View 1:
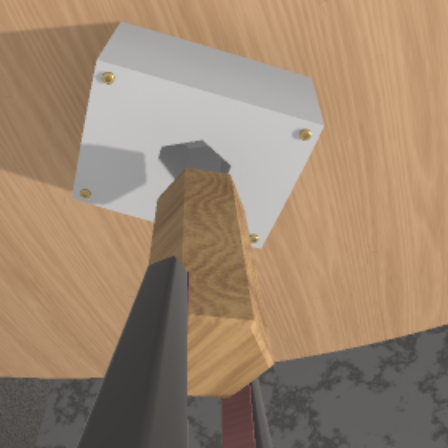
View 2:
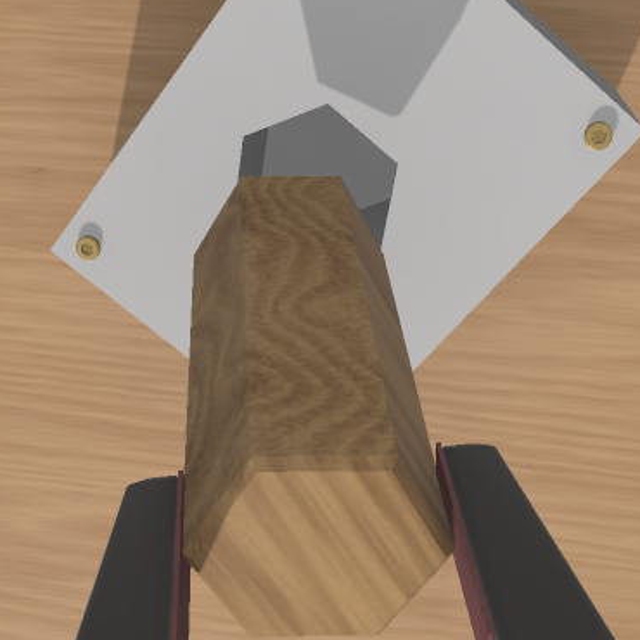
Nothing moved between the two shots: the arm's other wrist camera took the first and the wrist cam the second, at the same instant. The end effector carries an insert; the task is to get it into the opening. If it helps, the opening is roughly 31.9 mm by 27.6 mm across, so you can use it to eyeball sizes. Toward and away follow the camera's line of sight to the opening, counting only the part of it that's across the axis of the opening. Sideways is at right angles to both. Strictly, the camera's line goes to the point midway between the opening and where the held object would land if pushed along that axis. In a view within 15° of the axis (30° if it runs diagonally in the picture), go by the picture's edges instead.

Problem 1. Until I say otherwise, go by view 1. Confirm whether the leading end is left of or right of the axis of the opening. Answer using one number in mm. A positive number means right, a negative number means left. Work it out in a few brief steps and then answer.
Leading end at (201, 203), opening at (191, 172)
Gap along the axis ≈ 18.2 mm
Pushed straight in, it lands at (204, 172)
Its miss has a component of 13.7 px right
Scale that way ≈ 2.57 px/mm
Offset = 13.7 / 2.57 = 5.3 mm
Final answer: 5.3

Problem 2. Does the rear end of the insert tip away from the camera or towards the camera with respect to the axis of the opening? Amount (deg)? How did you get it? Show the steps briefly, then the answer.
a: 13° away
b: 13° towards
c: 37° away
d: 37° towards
Leading end at (201, 203)
50 mm back along its center line: (204, 291)
If it were straight, that would be at (188, 317)
The difference has a component of 23.8 px towards the camera
At about 2.1 px/mm, that's 23.8 / 2.1 = 11.3 mm
Its rear end leans asin(11.3 / 50) = 13° that way, so its leading end points away from the camera
Final answer: b

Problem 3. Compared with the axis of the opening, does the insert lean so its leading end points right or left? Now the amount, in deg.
4° left

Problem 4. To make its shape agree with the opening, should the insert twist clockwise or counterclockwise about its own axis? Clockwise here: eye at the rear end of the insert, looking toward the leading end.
counterclockwise
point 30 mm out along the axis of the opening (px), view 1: (183, 225)
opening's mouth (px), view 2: (312, 194)
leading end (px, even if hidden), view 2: (288, 251)
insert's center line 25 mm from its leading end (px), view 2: (296, 327)
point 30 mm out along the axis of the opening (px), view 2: (292, 243)
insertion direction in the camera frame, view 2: [0.15, -0.48, 0.87]
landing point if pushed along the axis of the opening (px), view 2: (301, 221)

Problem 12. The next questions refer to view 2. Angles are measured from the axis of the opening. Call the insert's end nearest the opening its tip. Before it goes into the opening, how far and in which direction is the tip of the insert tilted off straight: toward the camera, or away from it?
5° toward the camera

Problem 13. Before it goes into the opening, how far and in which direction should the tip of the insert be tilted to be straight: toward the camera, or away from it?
5° away from the camera

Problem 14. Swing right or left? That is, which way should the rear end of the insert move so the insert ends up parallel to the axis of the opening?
left

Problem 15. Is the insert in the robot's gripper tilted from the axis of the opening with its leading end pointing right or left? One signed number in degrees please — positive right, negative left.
-13
